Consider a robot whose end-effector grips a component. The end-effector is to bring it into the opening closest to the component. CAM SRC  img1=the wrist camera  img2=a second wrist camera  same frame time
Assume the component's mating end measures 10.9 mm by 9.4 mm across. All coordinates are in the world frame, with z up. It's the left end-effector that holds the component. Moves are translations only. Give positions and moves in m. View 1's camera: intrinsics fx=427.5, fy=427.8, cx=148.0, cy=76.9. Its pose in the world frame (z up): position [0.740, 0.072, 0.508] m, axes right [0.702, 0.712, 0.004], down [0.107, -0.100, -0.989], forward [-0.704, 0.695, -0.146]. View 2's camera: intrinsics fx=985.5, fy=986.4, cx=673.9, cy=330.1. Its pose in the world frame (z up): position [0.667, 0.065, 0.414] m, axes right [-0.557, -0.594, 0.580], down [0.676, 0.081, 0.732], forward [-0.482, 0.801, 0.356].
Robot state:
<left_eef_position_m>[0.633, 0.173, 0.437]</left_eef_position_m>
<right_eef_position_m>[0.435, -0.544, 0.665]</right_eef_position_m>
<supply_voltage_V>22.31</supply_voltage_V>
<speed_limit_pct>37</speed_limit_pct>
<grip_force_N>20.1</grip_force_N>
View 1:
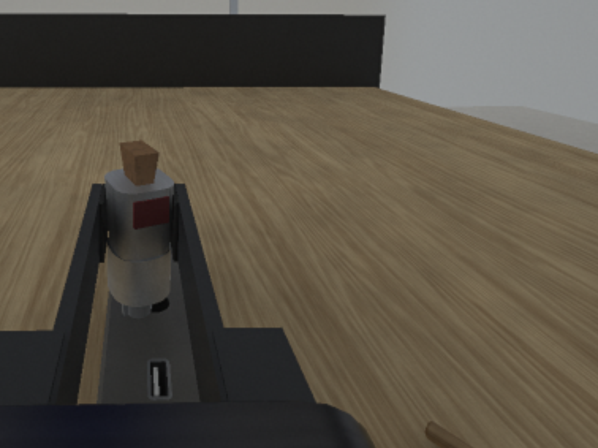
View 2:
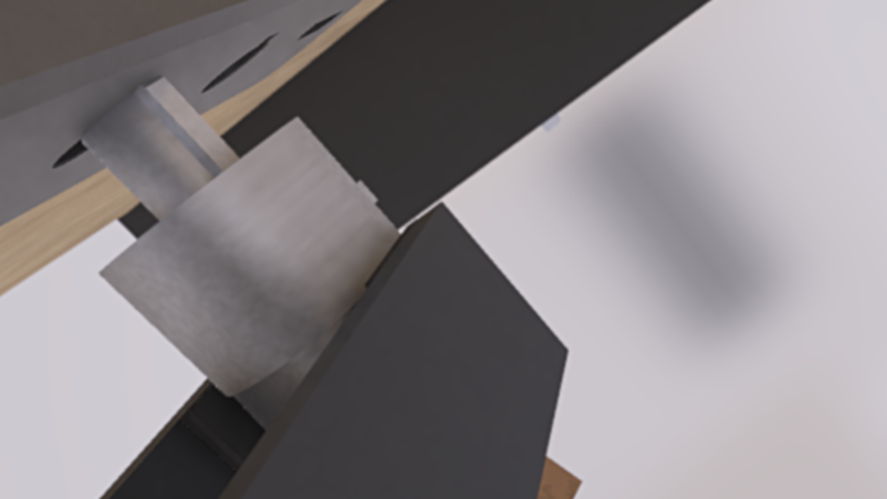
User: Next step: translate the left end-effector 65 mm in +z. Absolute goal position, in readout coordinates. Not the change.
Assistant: [0.633, 0.173, 0.502]
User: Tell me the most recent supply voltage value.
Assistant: 22.31 V
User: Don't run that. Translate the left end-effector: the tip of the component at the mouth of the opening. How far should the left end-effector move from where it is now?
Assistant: [0.001, 0.007, 0.000]
